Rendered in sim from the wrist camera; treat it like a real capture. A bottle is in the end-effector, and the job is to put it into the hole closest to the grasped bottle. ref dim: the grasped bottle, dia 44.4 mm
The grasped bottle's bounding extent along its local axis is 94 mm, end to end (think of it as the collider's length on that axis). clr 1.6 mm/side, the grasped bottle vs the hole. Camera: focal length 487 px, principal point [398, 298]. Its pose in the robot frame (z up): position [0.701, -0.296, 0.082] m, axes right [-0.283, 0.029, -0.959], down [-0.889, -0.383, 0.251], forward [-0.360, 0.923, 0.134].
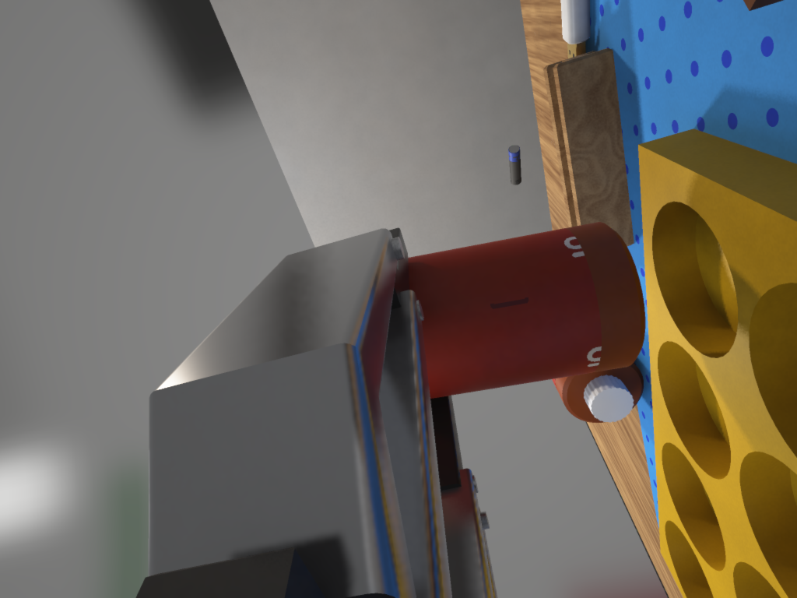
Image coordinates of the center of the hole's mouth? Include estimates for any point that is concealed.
[688, 279]

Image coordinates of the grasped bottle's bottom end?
[615, 293]

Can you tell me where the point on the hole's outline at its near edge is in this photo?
[730, 270]

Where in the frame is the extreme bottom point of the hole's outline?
[713, 357]

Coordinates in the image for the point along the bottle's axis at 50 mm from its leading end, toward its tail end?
[452, 321]

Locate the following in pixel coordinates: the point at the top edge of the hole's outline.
[665, 204]

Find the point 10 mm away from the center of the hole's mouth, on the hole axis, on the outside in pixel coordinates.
[654, 288]

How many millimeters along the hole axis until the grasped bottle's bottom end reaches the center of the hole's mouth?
21.0 mm

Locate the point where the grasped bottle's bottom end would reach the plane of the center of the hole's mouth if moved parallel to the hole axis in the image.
[687, 275]

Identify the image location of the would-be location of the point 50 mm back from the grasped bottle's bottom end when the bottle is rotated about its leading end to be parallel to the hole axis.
[455, 332]

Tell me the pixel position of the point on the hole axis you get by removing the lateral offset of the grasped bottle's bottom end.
[617, 297]

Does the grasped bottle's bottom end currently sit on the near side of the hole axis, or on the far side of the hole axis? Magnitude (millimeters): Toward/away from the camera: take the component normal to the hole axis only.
Far side, 0.3 mm

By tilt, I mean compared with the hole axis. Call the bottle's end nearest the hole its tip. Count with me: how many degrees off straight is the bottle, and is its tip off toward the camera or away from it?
3 degrees, away from the camera.

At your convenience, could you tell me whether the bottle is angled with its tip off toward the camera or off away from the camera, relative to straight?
Away

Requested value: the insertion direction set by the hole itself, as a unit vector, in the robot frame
[0.00, 0.00, -1.00]

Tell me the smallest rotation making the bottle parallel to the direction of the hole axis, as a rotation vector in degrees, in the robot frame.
[-1, -5, 0]

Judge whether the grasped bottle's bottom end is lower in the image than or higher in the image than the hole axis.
Higher

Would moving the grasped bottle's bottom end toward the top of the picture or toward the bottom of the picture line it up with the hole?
Down

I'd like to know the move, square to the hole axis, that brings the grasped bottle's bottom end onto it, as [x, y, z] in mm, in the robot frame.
[-1.1, -0.9, 0.0]

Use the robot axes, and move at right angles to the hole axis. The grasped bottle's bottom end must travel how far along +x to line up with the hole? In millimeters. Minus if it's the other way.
-1.1
